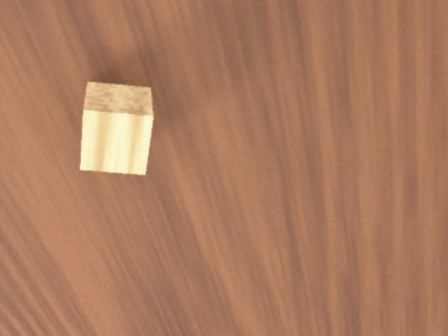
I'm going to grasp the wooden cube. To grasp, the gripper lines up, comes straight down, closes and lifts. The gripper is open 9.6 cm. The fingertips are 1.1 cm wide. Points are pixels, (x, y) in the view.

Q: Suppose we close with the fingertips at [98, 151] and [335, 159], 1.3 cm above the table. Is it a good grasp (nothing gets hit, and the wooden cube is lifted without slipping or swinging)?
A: No.
